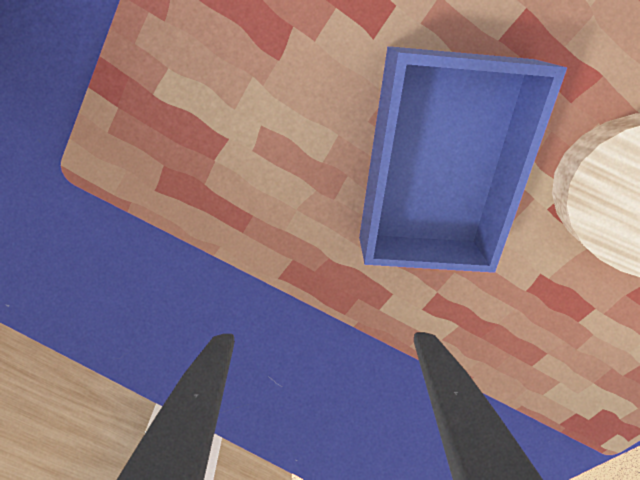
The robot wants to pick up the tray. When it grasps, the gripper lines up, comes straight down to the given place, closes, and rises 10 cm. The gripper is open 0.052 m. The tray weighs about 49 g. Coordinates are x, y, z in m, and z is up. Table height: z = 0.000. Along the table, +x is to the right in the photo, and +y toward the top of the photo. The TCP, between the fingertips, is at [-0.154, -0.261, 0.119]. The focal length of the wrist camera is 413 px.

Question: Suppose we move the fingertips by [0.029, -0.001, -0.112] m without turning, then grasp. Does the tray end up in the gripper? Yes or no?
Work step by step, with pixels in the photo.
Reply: Open fingertips: [325, 189] and [424, 189]
Their height above the table: 0.007 m
Way in: clear.
The fingers overlap it by 0.022 m from their tips.
Width at the pads: 0.003 m
Once gripped, the pads press on it head-on.
Weight: about 49 g
Center of mass: [442, 164], 0.037 m horizontally from the middle of where it's gripped
The pads can hold that.
Answer: Yes

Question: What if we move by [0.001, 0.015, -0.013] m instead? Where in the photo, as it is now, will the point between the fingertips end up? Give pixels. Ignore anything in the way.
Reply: [328, 268]

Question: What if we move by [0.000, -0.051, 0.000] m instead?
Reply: [323, 447]
